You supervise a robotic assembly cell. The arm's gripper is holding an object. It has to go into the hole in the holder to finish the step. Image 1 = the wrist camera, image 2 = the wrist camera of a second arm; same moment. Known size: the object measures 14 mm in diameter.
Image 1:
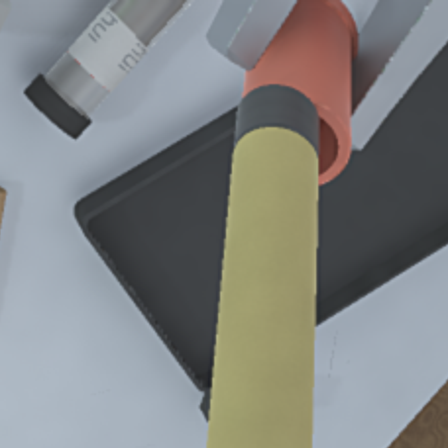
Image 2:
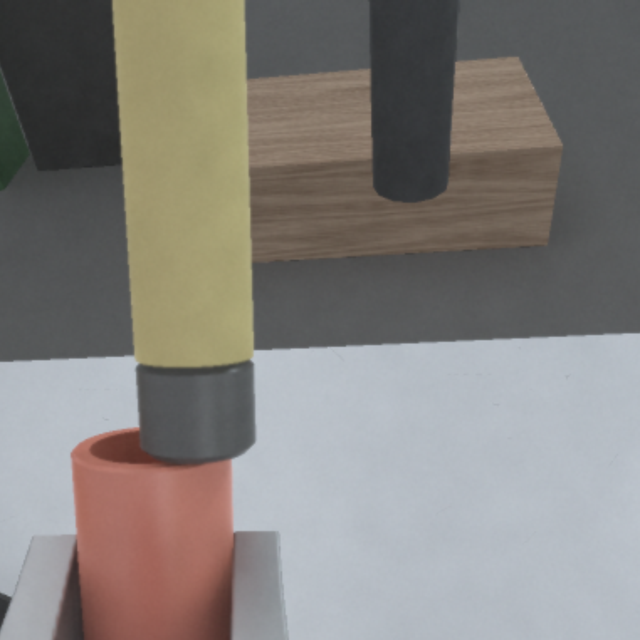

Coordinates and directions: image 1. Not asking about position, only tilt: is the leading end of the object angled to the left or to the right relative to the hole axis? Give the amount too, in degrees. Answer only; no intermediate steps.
0 degrees
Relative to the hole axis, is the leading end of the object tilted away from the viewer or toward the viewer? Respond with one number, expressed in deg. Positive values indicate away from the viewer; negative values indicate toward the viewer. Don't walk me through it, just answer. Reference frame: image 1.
-1
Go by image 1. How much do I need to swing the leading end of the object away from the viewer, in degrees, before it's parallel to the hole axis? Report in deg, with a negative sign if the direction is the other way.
1
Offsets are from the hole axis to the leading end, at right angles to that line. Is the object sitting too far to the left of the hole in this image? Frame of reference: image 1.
Yes
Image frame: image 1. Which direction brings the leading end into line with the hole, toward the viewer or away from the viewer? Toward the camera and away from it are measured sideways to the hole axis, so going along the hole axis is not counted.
away
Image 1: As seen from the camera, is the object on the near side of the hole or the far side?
near
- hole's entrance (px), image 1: x=295, y=146
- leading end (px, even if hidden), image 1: x=278, y=116
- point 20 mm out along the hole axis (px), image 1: x=291, y=226
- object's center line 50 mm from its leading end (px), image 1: x=265, y=349
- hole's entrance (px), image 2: x=152, y=445
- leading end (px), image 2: x=199, y=449
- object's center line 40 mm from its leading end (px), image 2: x=183, y=102
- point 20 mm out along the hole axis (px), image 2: x=145, y=285
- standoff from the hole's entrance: 0 mm
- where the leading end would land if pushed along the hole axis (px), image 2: x=199, y=451
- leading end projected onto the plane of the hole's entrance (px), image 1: x=278, y=115
